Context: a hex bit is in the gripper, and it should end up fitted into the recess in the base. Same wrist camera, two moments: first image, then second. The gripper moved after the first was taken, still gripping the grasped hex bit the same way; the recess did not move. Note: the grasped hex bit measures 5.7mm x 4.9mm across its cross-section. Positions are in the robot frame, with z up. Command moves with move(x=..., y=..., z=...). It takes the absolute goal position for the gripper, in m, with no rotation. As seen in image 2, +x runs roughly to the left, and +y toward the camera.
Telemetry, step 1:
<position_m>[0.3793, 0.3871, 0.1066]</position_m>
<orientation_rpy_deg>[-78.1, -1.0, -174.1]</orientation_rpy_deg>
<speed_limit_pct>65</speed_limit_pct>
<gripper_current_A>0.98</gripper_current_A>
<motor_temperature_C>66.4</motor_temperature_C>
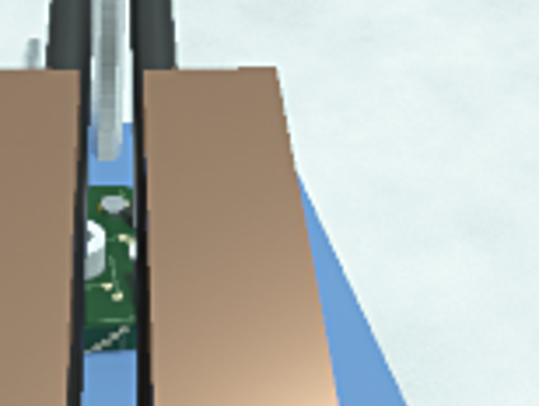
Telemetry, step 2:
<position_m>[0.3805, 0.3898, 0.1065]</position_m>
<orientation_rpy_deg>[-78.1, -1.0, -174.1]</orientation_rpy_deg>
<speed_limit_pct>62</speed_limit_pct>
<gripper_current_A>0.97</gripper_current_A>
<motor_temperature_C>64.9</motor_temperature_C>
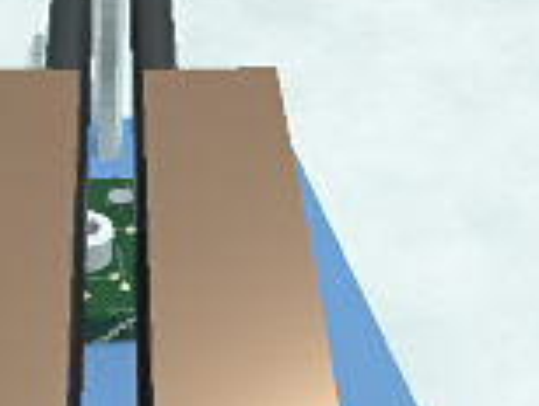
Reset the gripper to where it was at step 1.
move(x=0.3793, y=0.3871, z=0.1066)
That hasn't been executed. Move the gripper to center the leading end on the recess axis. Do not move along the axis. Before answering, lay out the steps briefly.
Now at [0.3805, 0.3898, 0.1065]
Move by [0.0040, -0.0033, 0.0000]
x: 0.3805 + 0.0040 = 0.3845
y: 0.3898 - 0.0033 = 0.3865
z: 0.1065 + 0.0000 = 0.1065
=> move(x=0.3845, y=0.3865, z=0.1065)
